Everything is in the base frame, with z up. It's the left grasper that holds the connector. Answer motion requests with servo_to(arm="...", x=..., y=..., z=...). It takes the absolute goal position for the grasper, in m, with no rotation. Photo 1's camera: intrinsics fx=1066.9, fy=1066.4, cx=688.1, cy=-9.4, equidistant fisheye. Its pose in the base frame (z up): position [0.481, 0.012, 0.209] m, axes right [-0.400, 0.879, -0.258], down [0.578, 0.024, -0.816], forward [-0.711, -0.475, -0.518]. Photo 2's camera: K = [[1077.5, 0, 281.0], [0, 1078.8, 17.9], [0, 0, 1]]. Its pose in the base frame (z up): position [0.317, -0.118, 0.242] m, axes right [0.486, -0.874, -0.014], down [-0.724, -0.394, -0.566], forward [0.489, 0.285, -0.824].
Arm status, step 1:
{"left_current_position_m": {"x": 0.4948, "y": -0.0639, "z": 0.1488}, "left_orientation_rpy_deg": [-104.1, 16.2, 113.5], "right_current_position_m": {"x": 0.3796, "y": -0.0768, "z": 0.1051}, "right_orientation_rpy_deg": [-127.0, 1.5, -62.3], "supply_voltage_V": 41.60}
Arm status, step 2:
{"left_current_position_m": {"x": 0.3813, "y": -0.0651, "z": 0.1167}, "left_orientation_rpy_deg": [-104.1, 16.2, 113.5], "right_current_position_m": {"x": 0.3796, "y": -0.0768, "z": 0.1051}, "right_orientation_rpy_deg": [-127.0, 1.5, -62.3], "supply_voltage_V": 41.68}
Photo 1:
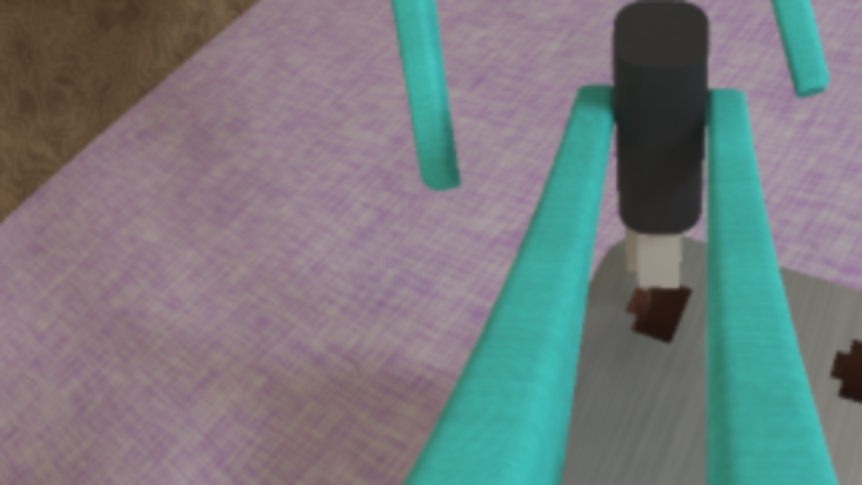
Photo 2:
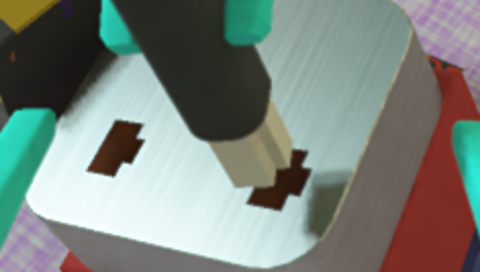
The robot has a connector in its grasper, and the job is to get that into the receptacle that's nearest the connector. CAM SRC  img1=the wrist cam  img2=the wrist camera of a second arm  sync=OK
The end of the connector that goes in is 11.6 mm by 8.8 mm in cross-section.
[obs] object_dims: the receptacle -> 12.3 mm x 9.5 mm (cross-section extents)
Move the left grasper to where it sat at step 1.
servo_to(arm="left", x=0.4948, y=-0.0639, z=0.1488)

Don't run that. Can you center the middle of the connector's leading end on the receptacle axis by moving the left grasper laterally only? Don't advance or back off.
servo_to(arm="left", x=0.3835, y=-0.0629, z=0.1159)
